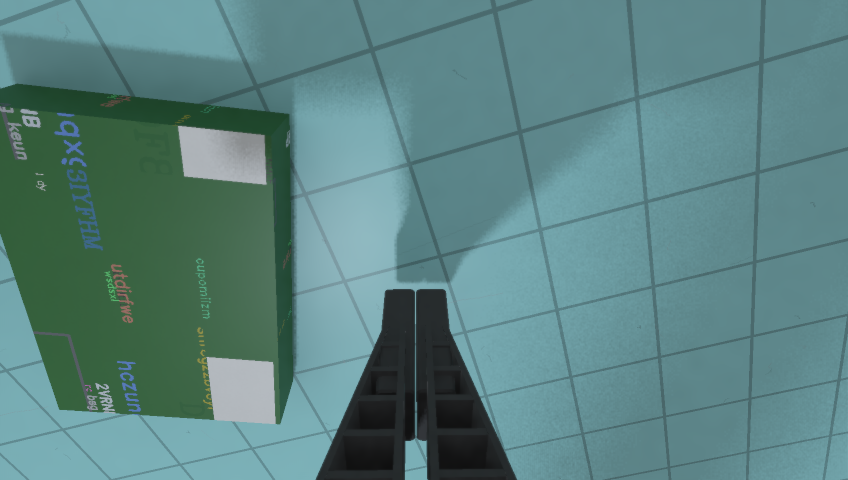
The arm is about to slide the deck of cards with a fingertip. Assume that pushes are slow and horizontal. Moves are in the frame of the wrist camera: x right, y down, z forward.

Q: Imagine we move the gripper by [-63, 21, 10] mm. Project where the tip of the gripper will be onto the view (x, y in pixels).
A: [217, 371]

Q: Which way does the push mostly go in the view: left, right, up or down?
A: left

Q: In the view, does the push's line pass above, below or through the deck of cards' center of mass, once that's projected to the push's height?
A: Below it

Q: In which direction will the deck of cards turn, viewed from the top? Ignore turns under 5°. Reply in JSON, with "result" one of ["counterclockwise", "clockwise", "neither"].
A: {"result": "clockwise"}

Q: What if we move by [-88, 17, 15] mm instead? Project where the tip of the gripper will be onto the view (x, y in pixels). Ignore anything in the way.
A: [147, 357]

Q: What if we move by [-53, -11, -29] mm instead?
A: [192, 280]
